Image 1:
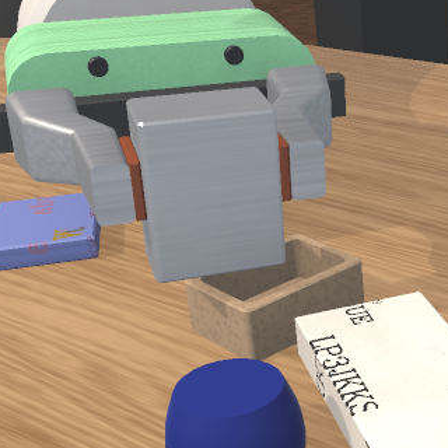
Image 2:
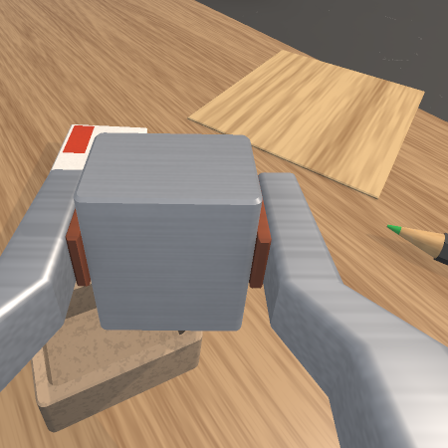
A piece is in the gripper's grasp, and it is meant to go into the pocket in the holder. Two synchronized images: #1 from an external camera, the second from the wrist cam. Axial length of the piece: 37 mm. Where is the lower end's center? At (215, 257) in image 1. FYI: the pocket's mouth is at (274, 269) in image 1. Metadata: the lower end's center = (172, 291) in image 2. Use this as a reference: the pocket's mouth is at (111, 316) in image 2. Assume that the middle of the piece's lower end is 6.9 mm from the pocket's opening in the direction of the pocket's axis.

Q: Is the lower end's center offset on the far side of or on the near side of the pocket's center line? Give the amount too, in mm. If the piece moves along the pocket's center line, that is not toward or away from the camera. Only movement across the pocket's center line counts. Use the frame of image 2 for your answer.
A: Far side, 1 mm
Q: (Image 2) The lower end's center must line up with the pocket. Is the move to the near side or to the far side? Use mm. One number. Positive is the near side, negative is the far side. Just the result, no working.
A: 1
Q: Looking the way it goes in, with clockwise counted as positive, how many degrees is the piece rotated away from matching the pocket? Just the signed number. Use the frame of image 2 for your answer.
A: +25
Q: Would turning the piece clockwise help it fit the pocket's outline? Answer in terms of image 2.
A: No.
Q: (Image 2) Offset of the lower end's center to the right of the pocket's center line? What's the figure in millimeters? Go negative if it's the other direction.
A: 14
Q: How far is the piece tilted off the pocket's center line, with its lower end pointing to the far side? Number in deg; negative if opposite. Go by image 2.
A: -1
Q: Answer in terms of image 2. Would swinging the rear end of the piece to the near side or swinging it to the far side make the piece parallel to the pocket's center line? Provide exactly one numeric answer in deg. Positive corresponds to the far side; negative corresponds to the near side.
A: -1
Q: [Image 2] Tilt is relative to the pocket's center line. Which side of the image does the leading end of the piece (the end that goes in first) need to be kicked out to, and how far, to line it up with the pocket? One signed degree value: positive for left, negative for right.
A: 2°
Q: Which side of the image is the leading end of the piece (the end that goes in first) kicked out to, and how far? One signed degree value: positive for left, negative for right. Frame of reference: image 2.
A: -2°
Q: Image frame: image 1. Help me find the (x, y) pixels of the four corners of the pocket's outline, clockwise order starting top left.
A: (196, 278), (296, 238), (349, 259), (248, 304)
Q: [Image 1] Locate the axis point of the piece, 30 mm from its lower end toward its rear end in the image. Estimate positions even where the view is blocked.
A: (203, 133)
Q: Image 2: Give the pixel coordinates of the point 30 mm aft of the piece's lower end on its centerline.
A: (170, 191)
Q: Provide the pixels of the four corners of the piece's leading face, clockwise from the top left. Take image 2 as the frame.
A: (116, 258), (231, 259), (239, 330), (102, 328)
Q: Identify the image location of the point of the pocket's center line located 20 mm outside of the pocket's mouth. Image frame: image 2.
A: (105, 261)
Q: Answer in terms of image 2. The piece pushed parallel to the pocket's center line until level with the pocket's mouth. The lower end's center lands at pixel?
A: (171, 308)
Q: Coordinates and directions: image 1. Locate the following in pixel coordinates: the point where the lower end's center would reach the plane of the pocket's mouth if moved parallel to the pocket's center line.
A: (219, 284)
